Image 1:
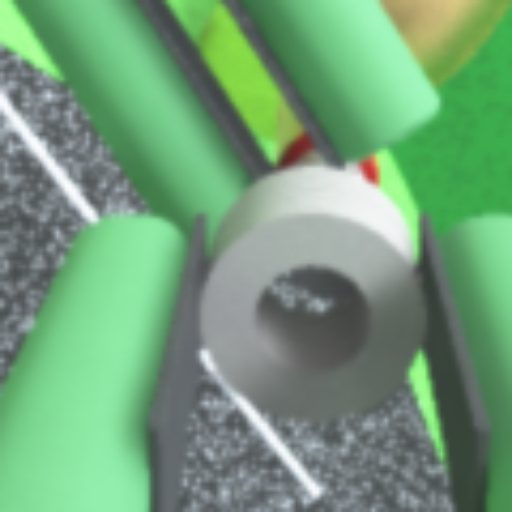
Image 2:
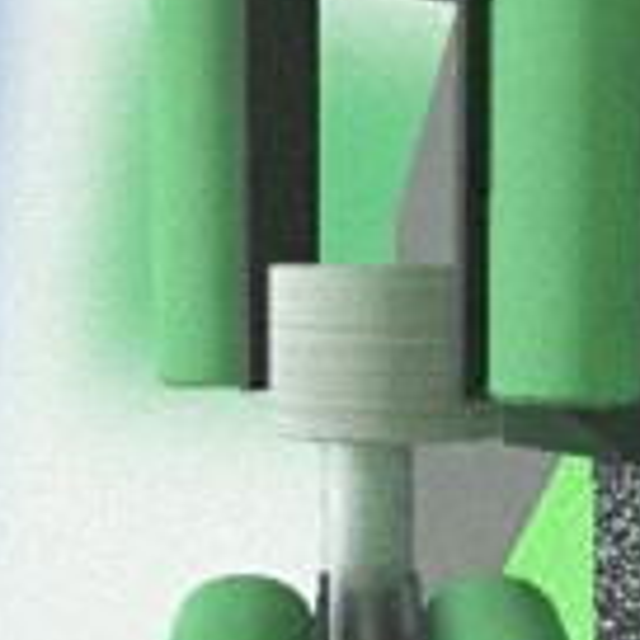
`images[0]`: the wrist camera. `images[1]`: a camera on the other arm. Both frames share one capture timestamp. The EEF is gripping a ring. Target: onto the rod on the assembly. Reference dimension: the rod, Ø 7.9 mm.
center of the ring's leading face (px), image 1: (312, 263)
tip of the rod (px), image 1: (332, 262)
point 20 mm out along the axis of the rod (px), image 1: (338, 350)
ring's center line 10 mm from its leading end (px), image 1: (312, 304)
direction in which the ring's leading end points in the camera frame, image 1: [0.01, -0.28, 0.96]
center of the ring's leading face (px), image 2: (386, 433)
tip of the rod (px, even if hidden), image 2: (367, 434)
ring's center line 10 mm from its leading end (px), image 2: (388, 311)
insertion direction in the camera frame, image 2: [0.00, 0.99, 0.14]
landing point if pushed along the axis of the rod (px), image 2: (386, 435)
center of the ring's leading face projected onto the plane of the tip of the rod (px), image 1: (312, 262)

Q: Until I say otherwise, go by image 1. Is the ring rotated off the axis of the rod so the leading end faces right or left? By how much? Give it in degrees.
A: 0°

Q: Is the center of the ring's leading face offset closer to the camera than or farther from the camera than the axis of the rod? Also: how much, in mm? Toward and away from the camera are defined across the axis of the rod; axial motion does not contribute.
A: closer, 0.1 mm

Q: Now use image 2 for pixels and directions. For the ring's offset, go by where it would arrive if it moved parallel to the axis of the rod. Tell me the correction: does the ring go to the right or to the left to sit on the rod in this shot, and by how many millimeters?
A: To the left, 1.6 millimeters

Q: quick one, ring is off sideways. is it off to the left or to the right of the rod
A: to the right
